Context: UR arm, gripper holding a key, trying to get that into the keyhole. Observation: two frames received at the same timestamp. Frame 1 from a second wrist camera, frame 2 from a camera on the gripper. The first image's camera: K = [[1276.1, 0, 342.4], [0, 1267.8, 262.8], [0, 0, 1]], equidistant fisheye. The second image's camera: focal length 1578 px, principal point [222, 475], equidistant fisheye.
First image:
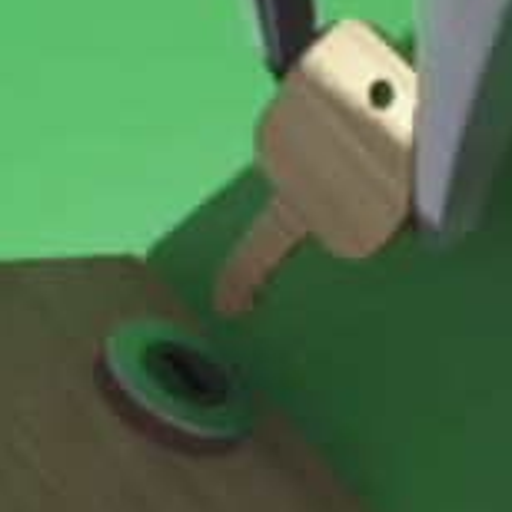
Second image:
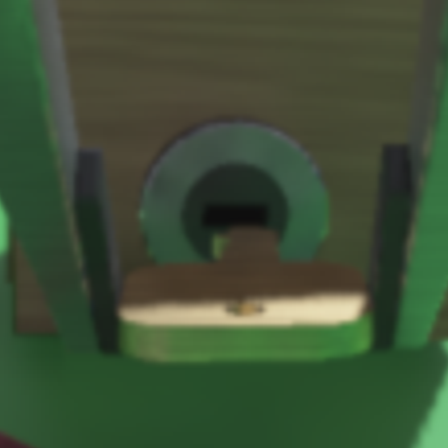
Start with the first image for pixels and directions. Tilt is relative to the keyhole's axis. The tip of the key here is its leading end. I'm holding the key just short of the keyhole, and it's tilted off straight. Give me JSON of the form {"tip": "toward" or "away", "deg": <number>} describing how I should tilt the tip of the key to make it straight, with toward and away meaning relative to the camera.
{"tip": "toward", "deg": 4}
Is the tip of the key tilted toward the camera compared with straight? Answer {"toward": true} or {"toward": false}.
{"toward": false}
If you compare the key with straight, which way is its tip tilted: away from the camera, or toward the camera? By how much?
Away from the camera, 4 degrees
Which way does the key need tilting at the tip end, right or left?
Right
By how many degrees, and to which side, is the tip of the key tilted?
5° to the left
